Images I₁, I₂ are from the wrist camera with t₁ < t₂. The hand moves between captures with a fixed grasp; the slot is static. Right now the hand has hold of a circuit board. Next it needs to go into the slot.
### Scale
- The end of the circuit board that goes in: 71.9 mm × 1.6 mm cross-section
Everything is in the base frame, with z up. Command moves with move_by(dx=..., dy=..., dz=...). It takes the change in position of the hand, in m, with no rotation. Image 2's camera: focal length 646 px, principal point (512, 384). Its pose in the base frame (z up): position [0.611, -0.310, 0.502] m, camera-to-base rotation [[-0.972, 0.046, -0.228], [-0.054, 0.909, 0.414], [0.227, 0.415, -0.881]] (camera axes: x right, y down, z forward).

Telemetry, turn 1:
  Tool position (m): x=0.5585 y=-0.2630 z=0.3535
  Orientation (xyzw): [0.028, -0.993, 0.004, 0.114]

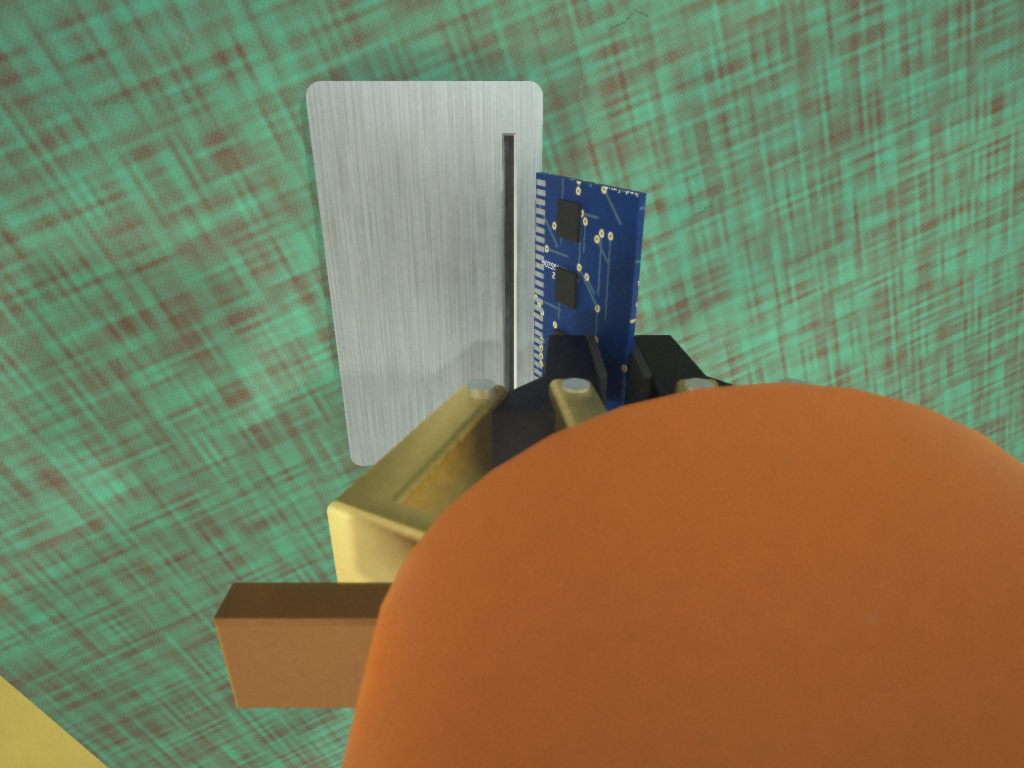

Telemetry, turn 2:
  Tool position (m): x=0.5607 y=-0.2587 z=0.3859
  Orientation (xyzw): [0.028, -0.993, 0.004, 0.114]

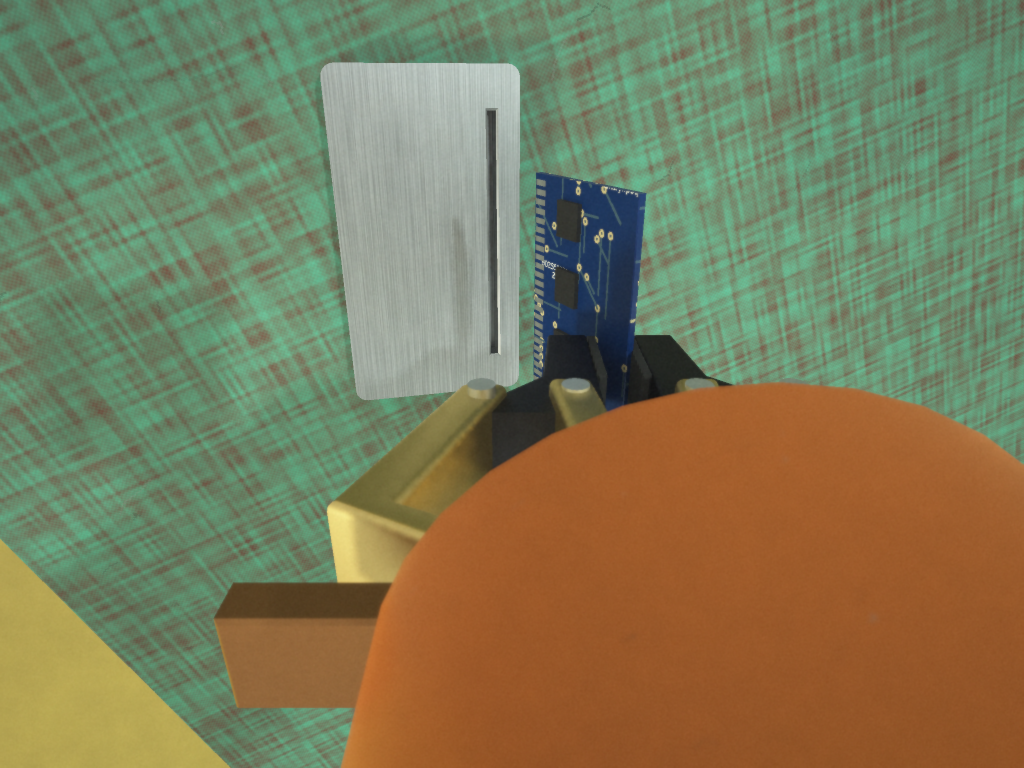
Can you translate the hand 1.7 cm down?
move_by(dx=0.0000, dy=0.0000, dz=-0.0170)

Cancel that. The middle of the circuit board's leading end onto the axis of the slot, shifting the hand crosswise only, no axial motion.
move_by(dx=0.0005, dy=-0.0098, dz=0.0000)

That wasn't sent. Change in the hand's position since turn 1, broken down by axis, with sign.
x=0.0022 y=0.0043 z=0.0324
